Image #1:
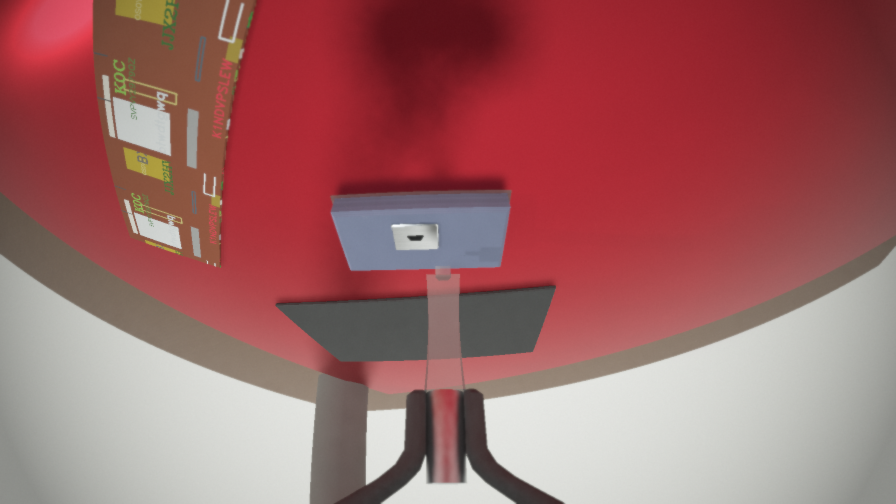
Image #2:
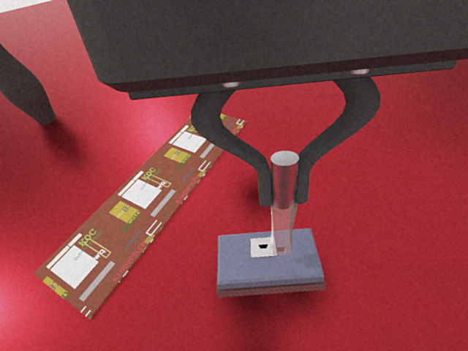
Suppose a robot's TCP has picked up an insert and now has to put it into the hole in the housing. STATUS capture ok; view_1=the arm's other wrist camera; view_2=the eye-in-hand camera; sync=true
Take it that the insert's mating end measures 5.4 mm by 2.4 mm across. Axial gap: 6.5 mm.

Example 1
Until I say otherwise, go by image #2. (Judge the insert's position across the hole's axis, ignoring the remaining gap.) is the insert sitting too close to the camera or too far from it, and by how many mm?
too close to the camera, 8 mm
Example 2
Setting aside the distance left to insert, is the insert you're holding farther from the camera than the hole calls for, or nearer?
Nearer
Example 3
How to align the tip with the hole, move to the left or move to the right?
Left
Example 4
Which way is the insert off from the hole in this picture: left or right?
right
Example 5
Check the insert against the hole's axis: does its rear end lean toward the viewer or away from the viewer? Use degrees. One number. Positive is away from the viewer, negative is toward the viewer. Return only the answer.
1
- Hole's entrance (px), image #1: x=415, y=238
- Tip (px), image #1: x=443, y=267
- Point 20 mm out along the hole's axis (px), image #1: x=413, y=284
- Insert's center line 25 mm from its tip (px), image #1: x=443, y=328
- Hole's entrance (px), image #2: x=263, y=246
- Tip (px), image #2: x=280, y=253
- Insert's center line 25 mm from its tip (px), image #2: x=281, y=228
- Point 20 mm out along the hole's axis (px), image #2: x=262, y=228
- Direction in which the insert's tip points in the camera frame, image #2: [0.09, 0.72, 0.69]
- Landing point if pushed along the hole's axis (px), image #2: x=280, y=258
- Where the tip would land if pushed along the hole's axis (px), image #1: x=442, y=253
